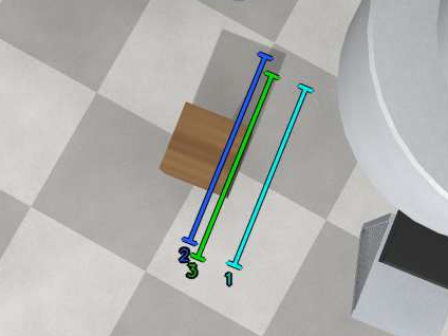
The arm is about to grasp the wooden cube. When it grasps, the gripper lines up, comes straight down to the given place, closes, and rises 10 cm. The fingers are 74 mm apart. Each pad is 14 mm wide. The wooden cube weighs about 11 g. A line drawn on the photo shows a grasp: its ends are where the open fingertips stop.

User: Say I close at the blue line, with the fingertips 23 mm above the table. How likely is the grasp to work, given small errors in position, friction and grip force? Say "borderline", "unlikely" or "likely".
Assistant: likely
